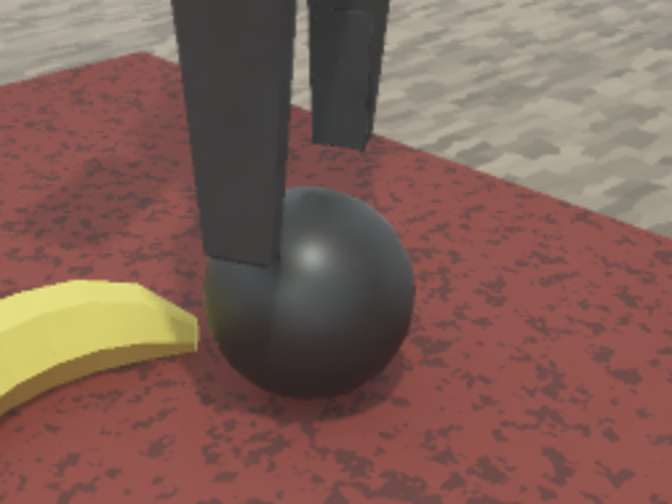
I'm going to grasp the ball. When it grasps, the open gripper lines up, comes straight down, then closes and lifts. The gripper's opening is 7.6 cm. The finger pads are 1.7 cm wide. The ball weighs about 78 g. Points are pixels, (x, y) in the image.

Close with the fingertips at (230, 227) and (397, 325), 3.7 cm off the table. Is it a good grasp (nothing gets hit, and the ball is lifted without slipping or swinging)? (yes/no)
yes
